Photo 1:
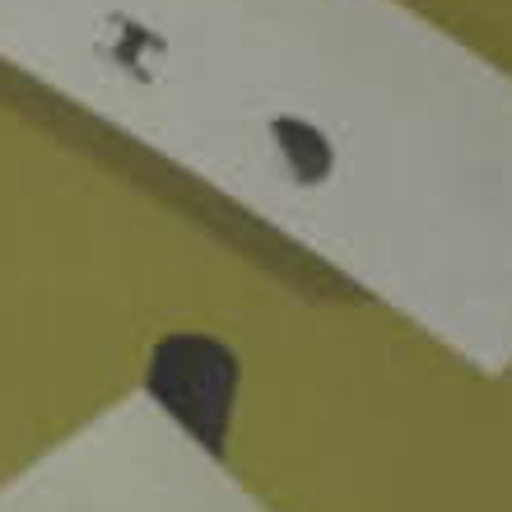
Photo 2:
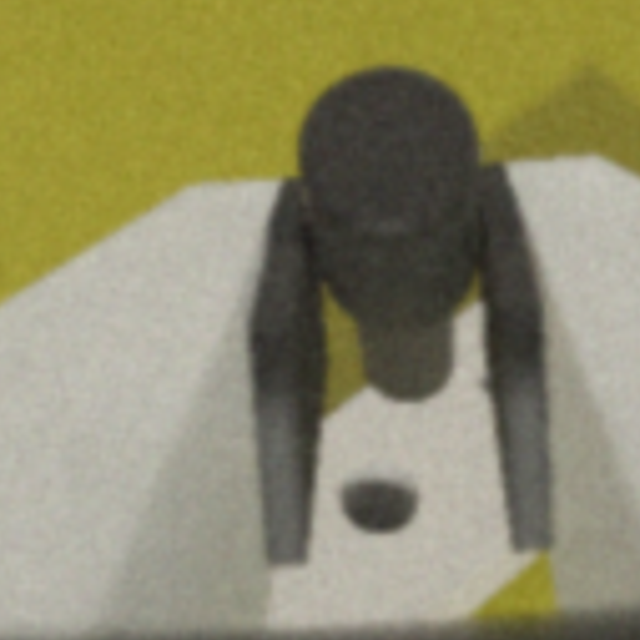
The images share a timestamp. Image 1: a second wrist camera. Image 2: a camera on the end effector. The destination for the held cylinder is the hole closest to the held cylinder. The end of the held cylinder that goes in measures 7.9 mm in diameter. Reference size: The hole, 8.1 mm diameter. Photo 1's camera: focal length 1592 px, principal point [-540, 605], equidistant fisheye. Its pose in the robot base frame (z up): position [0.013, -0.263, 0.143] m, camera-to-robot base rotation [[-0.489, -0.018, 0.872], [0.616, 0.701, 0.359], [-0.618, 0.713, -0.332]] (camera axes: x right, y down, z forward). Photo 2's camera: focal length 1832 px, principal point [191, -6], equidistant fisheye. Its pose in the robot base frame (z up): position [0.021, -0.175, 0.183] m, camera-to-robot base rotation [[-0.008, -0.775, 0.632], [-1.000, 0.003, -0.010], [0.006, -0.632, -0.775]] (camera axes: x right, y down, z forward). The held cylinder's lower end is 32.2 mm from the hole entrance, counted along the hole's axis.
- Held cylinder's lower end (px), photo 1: [196, 359]
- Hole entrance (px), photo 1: [295, 151]
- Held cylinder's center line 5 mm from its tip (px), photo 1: [187, 401]
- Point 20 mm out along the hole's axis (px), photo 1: [228, 271]
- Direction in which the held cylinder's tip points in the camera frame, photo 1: [0.43, -0.80, 0.42]
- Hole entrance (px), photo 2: [379, 497]
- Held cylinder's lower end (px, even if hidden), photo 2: [408, 361]
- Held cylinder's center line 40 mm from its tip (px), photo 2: [390, 172]
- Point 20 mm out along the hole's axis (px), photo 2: [400, 409]
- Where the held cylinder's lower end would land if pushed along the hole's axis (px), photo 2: [373, 511]
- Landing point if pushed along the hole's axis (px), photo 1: [310, 154]

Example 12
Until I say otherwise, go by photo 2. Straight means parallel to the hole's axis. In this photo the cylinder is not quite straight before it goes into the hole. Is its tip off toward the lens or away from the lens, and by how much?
Away from the lens, 12°

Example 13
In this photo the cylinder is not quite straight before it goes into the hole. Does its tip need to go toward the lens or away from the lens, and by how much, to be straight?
Toward the lens, 12°

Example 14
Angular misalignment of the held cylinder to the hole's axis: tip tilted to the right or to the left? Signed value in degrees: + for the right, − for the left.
5

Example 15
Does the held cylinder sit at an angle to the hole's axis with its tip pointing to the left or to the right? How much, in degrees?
Right, 5°

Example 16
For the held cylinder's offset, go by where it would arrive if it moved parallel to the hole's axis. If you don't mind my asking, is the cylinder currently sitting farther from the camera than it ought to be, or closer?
closer
